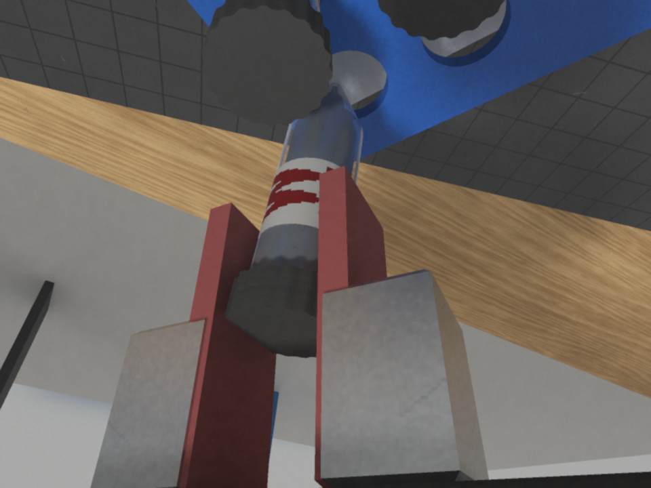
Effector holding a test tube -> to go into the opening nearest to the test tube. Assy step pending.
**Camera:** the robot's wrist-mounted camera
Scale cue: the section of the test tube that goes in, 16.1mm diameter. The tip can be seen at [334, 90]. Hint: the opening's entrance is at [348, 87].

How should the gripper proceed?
Tilt the test tube's back end 9° right and 4° toward the camera, pivoting on its tip. Shift the test tube 3.4 mm right and 3.1 mm away from the camera. Then push it straight in.
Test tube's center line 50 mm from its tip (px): [297, 274]
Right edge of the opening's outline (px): [388, 84]
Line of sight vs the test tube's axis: 38°
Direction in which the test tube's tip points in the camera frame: [0.14, -0.82, 0.55]
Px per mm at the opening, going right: 4.1
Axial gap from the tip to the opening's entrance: 5.1 mm
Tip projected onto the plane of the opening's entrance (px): [334, 77]
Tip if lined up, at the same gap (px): [349, 100]
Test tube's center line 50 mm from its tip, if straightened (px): [341, 265]
